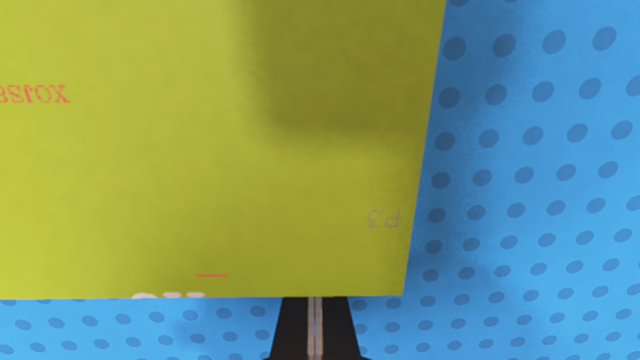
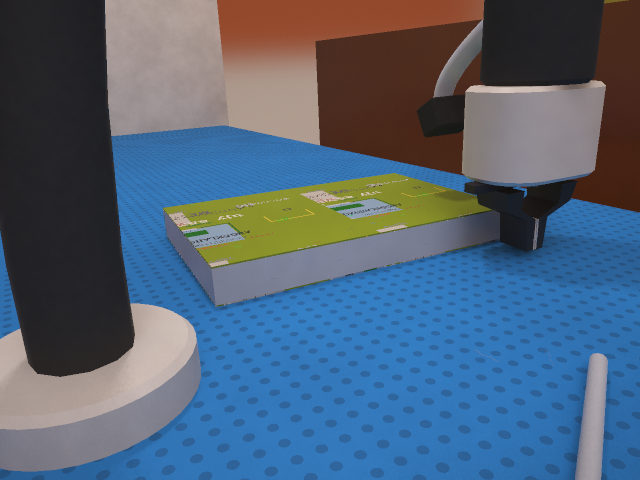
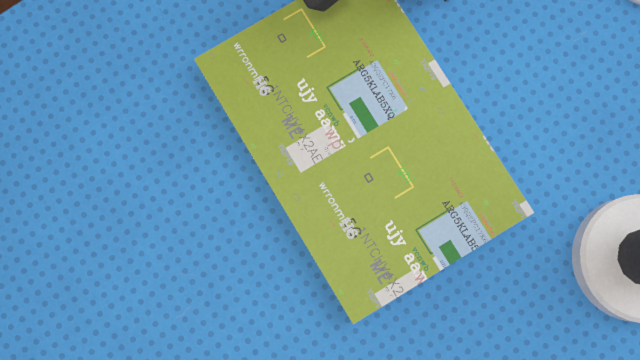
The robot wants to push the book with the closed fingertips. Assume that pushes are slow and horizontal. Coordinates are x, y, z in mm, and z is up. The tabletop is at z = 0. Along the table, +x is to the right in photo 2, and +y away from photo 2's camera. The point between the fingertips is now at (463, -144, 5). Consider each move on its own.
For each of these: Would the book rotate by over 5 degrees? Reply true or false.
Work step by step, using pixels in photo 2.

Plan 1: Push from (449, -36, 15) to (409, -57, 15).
Center of mass: (329, 222)
Path: (459, 193) to (417, 201)
Looking along the push, its line passes 1 mm right of the center of mass.
That leaves almost no lever to turn it.
Answer: false

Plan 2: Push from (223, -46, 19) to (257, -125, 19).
Center of mass: (329, 222)
Path: (196, 203) to (219, 229)
Looking along the push, its line passes 83 mm right of the center of mass.
Pushing on the right turns it counterclockwise.
Answer: true

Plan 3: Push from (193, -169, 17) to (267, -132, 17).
Center of mass: (329, 222)
Path: (104, 257) to (232, 234)
Looking along the push, its line passes 2 mm right of the center of mass.
That leaves almost no lever to turn it.
Answer: false

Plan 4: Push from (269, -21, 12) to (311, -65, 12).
Center of mass: (329, 222)
Path: (254, 201) to (299, 212)
Looking along the push, its line passes 4 mm left of the center of mass.
That leaves almost no lever to turn it.
Answer: false
